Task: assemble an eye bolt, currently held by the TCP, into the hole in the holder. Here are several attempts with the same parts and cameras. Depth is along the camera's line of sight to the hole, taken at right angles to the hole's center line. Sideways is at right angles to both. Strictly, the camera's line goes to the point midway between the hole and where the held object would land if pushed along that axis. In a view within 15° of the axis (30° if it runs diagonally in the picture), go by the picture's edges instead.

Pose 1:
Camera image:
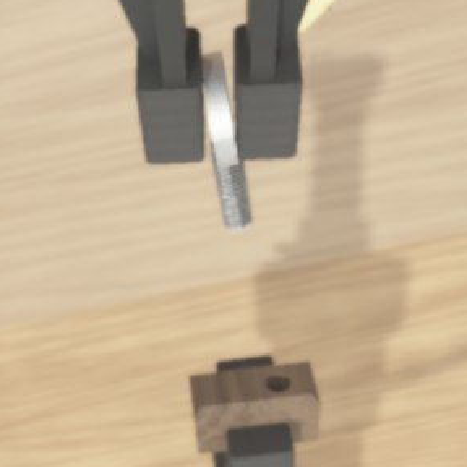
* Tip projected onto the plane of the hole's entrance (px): (244, 384)
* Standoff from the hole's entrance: 48 mm

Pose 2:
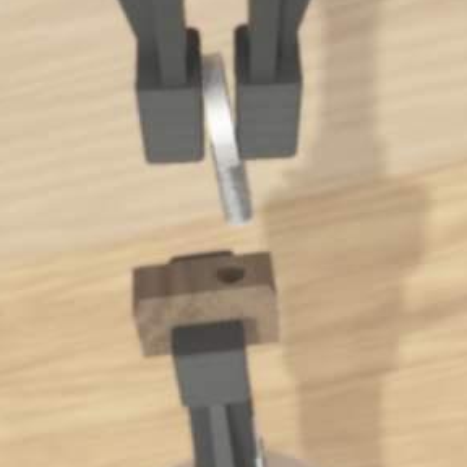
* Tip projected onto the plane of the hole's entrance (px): (243, 271)
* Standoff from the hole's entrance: 14 mm

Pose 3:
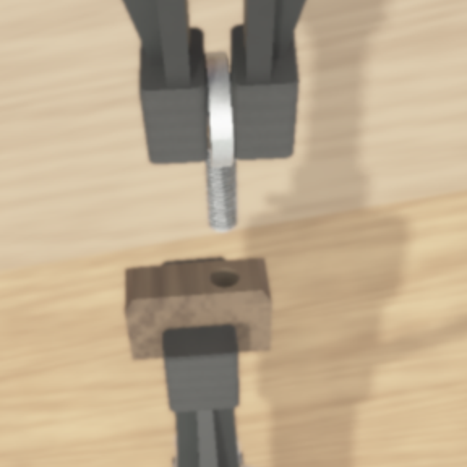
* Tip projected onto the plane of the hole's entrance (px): (224, 277)
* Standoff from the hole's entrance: 14 mm

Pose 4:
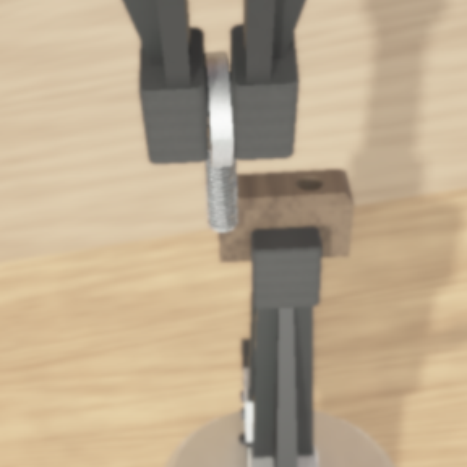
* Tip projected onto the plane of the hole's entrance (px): (224, 260)
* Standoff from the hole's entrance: 9 mm

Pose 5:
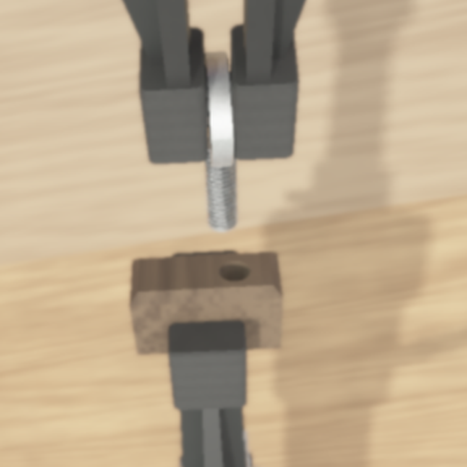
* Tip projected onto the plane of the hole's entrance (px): (223, 259)
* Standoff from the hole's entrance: 9 mm

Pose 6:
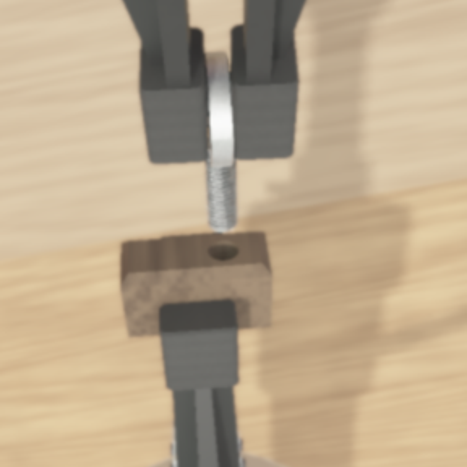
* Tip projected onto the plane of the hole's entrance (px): (223, 250)
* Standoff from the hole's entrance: 7 mm

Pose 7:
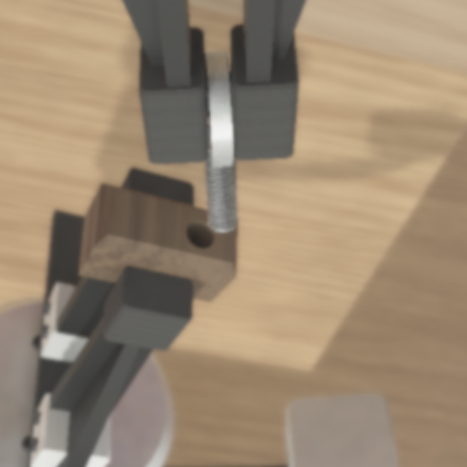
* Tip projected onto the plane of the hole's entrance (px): (204, 244)
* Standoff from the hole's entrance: 9 mm

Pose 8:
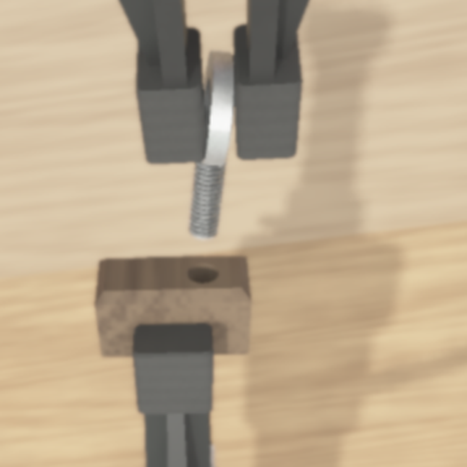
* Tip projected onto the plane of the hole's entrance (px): (203, 263)
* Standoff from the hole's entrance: 8 mm
